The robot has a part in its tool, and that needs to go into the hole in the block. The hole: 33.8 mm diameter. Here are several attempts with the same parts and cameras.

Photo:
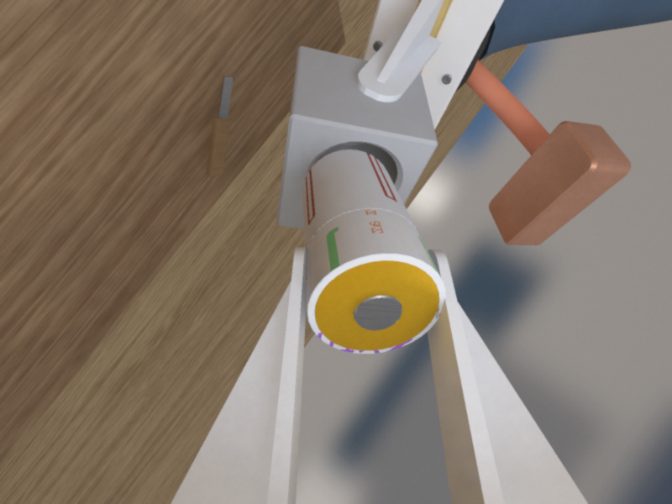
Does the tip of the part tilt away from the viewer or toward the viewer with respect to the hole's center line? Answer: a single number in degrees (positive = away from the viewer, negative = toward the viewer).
19
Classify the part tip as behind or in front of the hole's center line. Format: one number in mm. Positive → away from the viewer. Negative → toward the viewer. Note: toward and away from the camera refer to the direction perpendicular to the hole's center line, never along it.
-2.4
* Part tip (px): (346, 192)

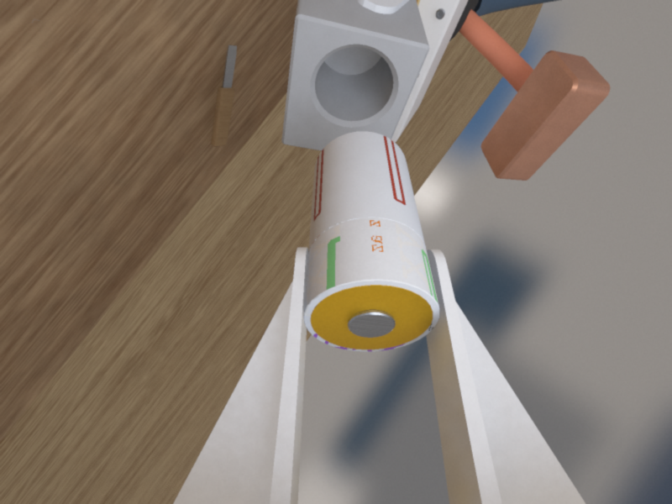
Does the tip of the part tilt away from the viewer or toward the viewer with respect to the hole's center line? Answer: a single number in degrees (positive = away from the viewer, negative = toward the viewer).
8
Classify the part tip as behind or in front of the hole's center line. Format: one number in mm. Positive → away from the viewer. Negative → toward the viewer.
2.5
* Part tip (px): (360, 173)

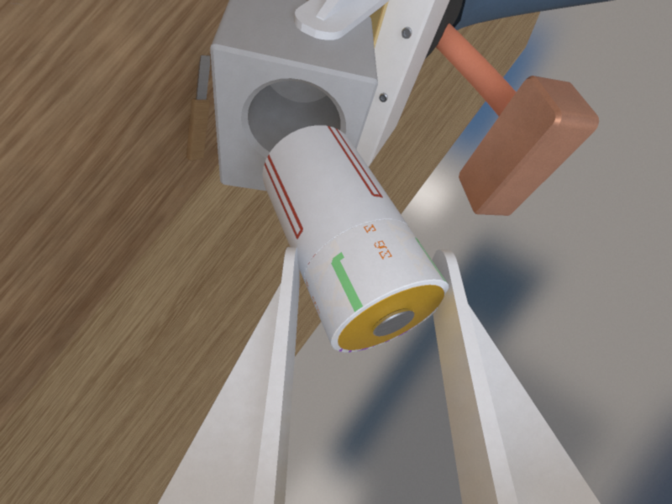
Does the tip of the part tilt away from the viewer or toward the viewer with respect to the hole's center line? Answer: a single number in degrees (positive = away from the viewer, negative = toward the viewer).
5
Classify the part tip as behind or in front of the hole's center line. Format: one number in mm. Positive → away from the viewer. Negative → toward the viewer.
2.2
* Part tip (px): (309, 167)

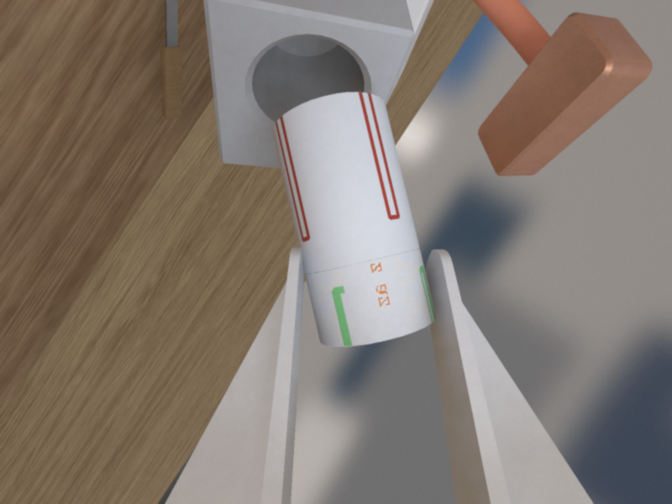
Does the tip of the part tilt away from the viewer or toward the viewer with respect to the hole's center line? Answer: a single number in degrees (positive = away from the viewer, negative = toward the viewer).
-23
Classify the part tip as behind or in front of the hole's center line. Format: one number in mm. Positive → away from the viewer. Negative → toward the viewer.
-0.2
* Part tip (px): (328, 121)

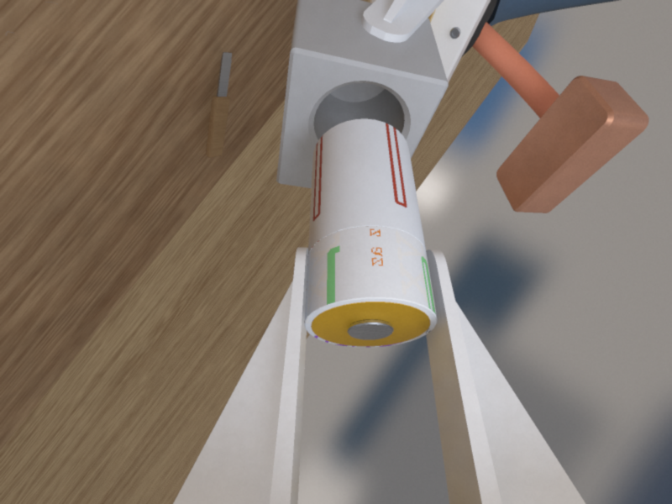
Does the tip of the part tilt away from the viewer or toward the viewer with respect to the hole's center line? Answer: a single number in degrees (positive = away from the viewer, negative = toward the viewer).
0
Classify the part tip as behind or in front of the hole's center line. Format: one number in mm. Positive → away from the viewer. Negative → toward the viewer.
0.0
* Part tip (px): (360, 159)

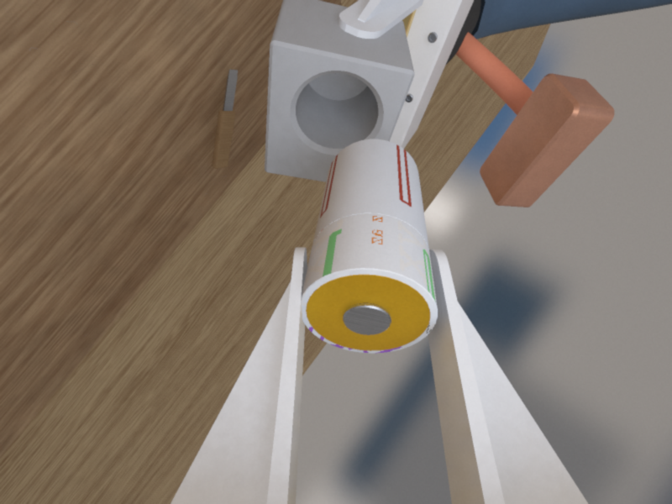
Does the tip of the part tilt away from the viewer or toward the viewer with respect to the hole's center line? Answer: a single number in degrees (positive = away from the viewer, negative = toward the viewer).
11
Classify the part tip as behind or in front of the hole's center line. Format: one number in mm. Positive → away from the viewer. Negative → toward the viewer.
6.6
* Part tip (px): (372, 181)

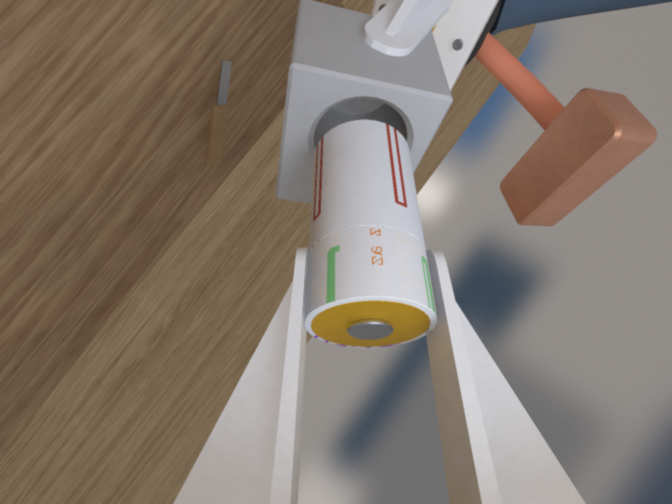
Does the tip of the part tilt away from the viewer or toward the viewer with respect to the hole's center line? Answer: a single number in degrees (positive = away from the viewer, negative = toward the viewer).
0
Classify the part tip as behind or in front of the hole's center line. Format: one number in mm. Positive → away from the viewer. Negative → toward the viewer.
0.0
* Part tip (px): (361, 160)

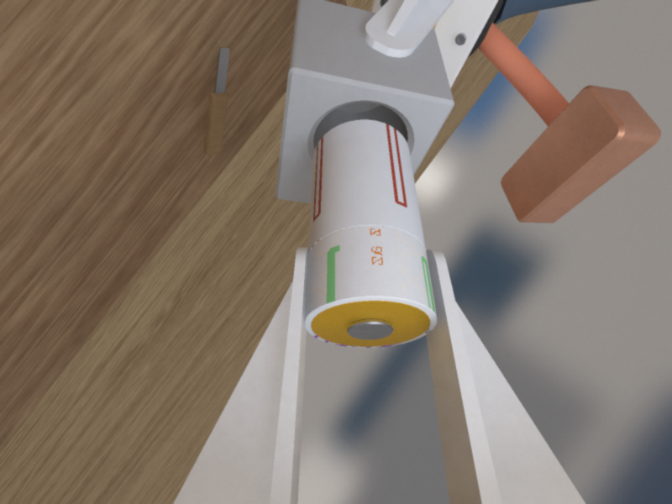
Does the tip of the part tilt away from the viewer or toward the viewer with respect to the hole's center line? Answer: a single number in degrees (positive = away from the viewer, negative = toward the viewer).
2
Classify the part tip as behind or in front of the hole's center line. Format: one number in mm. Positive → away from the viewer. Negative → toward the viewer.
-0.1
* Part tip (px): (361, 160)
